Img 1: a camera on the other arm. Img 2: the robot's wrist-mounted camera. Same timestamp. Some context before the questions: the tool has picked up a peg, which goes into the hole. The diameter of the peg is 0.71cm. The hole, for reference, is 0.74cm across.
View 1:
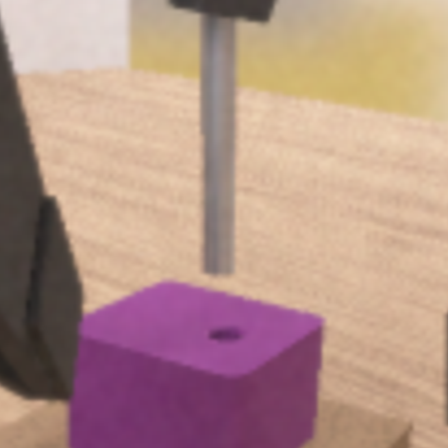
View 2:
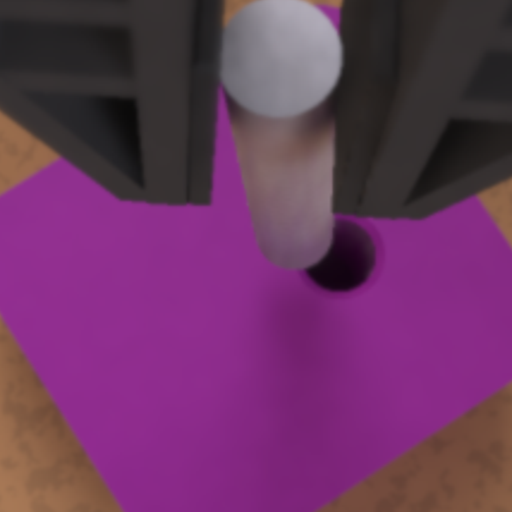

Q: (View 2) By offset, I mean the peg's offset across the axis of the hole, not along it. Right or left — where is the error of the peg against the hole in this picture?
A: Left
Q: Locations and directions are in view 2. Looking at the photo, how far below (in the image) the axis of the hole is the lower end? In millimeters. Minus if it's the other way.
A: 0
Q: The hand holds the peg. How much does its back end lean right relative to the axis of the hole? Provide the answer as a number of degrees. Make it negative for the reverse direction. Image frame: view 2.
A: -4
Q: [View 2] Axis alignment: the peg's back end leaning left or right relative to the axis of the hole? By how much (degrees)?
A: left, 4 degrees
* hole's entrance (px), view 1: [225, 333]
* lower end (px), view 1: [218, 271]
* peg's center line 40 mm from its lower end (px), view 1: [218, 75]
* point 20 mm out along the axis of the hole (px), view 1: [229, 243]
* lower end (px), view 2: [293, 231]
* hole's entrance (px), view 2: [339, 254]
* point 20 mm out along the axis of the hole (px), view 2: [358, 219]
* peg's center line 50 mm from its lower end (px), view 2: [283, 104]
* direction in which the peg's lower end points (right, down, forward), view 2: [0.05, 0.19, 0.98]
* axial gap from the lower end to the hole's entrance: 12 mm
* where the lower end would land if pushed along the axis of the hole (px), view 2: [286, 251]
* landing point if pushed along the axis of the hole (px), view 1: [216, 324]
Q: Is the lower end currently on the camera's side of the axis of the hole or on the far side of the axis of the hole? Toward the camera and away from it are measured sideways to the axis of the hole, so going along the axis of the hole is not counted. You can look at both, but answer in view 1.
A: far side
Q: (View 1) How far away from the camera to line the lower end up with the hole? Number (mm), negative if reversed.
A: -5
